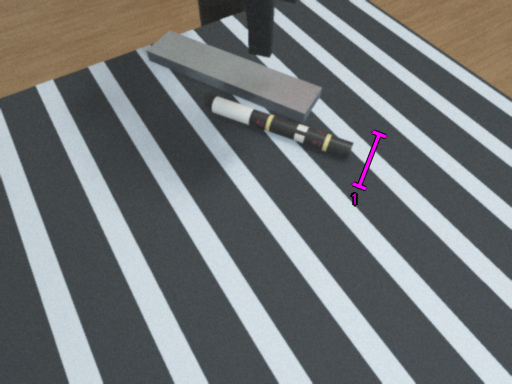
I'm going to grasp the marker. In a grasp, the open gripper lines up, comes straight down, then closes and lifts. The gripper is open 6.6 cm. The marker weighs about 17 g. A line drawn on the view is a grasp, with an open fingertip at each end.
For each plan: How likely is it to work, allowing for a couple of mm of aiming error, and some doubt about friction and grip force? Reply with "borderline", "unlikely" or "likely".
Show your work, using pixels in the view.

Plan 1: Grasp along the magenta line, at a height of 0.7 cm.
Open fingertips: (359, 186) and (379, 134)
Way in: clear.
Between the pads: nothing. They close 1.0 cm to the side of it.
Answer: unlikely
